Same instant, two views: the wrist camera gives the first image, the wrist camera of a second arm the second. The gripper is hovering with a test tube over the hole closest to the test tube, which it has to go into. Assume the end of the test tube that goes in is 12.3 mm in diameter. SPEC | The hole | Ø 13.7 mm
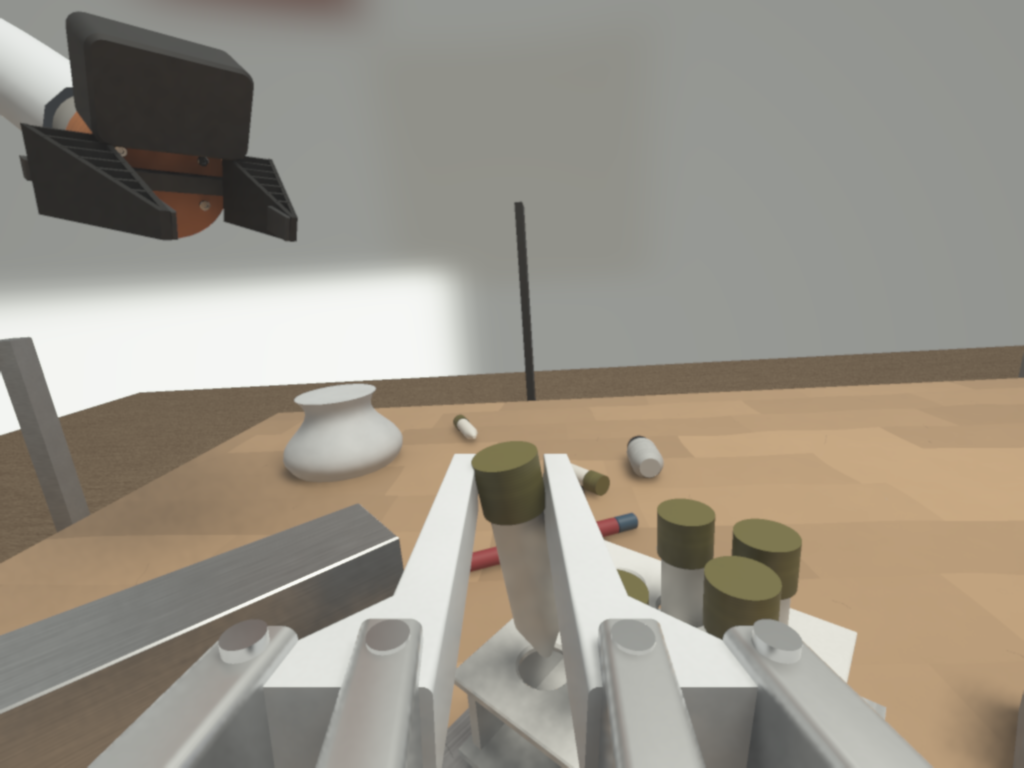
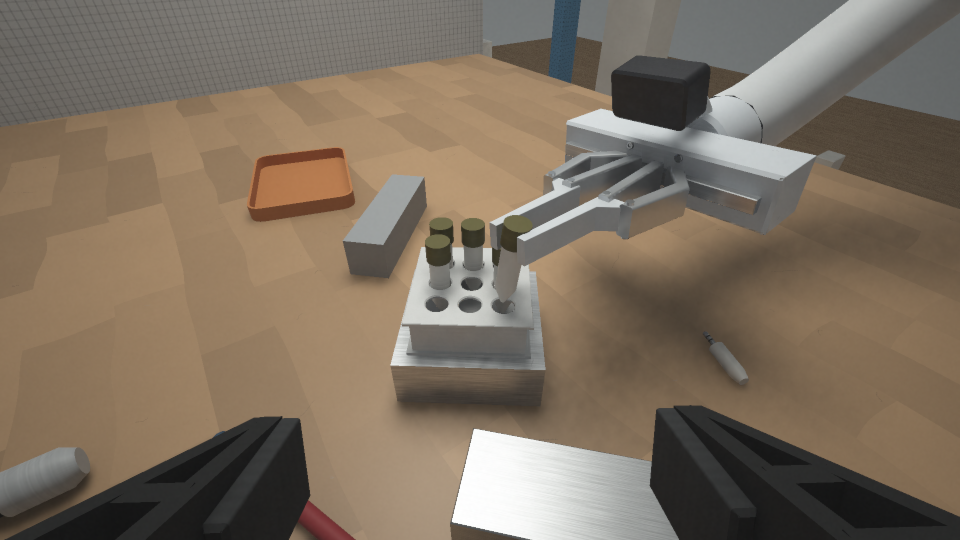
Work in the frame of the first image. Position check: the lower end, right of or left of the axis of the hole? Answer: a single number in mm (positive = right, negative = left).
0
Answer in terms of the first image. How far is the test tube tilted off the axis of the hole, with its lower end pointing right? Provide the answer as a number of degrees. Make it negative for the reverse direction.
7
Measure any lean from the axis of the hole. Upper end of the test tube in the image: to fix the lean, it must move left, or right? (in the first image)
right
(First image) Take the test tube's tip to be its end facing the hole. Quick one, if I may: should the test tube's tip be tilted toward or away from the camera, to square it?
Toward
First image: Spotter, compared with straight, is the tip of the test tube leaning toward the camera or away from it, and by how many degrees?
Away from the camera, 3°
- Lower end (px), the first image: (546, 652)
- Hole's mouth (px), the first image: (545, 664)
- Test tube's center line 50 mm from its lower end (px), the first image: (508, 477)
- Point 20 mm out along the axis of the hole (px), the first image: (540, 597)
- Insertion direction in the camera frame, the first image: [0.07, 0.97, 0.25]
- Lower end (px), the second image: (502, 300)
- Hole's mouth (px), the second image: (503, 305)
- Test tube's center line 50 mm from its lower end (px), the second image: (516, 232)
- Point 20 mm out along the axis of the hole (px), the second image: (504, 278)
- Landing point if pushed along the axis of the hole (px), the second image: (502, 304)
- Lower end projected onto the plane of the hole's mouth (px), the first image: (546, 663)
